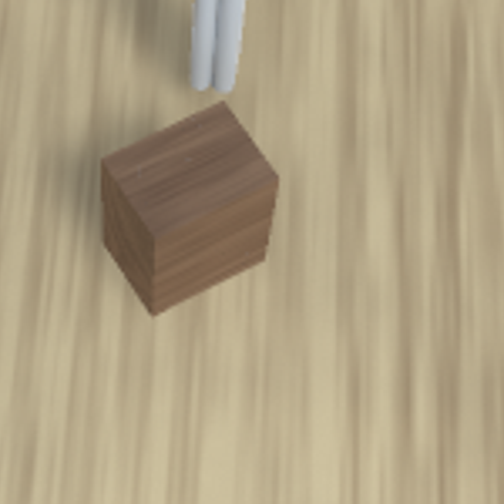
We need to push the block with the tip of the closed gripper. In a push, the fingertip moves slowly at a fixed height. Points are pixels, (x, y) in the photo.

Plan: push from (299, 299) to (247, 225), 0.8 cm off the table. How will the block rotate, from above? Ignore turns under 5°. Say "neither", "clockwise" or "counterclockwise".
counterclockwise
